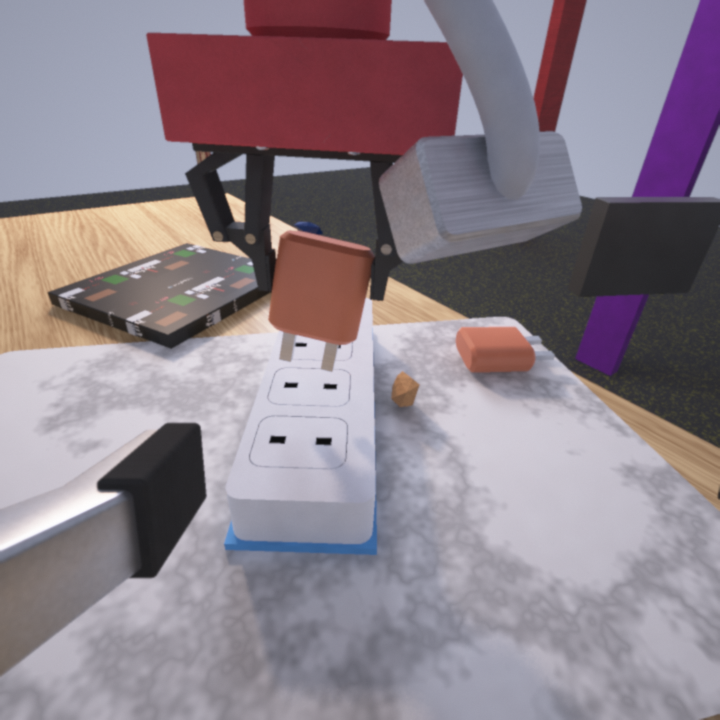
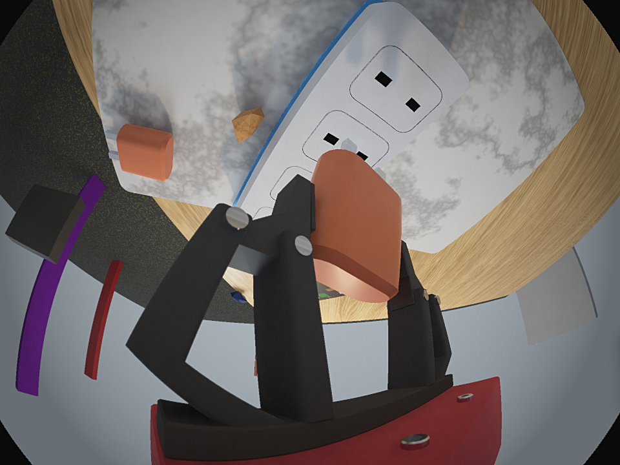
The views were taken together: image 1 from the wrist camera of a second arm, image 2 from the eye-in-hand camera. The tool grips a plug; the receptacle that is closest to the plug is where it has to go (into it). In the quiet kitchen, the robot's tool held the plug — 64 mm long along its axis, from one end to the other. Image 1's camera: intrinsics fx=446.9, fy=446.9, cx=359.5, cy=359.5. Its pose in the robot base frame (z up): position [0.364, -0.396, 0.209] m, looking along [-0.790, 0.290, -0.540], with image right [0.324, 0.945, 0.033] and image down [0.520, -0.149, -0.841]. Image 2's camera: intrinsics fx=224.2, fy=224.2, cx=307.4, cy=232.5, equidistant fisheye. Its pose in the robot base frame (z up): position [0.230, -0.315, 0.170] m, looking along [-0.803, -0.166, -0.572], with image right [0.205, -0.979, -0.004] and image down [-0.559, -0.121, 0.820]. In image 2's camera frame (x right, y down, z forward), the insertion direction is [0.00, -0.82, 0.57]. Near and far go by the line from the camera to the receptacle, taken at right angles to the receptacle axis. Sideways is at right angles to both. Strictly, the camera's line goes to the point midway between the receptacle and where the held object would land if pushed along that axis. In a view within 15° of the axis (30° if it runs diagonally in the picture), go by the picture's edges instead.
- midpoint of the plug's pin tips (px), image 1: x=306, y=365
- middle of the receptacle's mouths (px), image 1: x=310, y=385
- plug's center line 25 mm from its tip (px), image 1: x=314, y=319
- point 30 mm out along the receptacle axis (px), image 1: x=309, y=339
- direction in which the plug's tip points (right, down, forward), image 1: [-0.21, 0.91, 0.37]
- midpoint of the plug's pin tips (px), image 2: x=365, y=158
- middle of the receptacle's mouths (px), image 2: x=346, y=148
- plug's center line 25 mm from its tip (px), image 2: x=360, y=194
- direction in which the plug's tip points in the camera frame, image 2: [0.25, -0.83, 0.50]
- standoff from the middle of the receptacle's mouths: 21 mm
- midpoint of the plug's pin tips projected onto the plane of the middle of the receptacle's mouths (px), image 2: x=358, y=136
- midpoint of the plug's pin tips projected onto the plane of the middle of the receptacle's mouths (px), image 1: x=307, y=396
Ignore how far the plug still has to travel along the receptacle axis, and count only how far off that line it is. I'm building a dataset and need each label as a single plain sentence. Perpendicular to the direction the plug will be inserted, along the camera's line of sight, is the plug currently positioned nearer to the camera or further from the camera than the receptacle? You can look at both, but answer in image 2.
It is positioned nearer to the camera.
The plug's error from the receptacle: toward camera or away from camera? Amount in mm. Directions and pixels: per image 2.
Toward camera, 6 mm.
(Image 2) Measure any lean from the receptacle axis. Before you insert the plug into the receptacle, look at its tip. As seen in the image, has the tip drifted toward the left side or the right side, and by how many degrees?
The right side, 14 degrees
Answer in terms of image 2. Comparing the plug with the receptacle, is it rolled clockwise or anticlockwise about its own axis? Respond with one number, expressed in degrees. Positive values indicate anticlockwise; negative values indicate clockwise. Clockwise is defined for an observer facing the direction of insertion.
-7
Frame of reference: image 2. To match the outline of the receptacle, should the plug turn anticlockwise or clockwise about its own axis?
anticlockwise
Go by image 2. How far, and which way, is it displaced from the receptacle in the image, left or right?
8 mm right
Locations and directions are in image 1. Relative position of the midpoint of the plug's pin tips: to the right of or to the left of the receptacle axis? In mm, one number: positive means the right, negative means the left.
-2
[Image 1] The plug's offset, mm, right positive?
-2 mm
